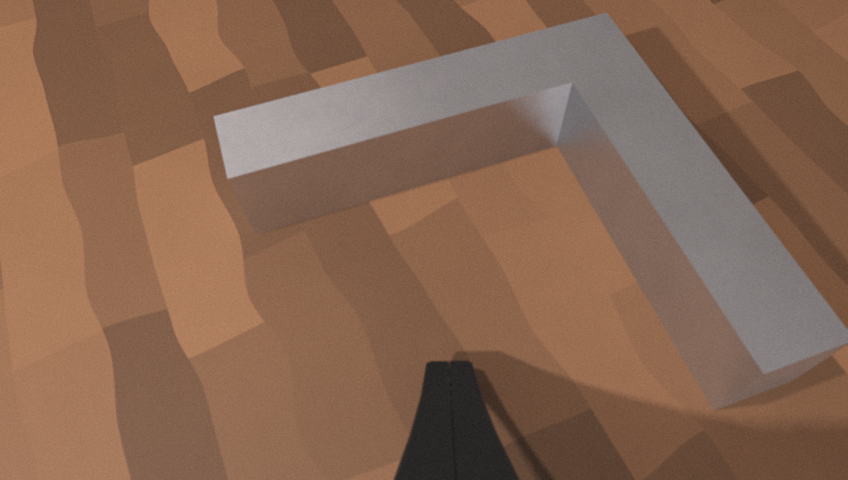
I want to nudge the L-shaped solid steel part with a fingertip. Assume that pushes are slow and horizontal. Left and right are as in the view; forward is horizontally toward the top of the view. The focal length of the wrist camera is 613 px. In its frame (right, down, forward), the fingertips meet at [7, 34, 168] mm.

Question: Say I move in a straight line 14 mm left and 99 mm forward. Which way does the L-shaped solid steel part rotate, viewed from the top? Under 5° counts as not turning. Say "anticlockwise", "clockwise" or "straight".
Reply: clockwise

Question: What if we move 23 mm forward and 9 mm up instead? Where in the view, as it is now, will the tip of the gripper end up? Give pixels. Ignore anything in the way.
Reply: [447, 276]
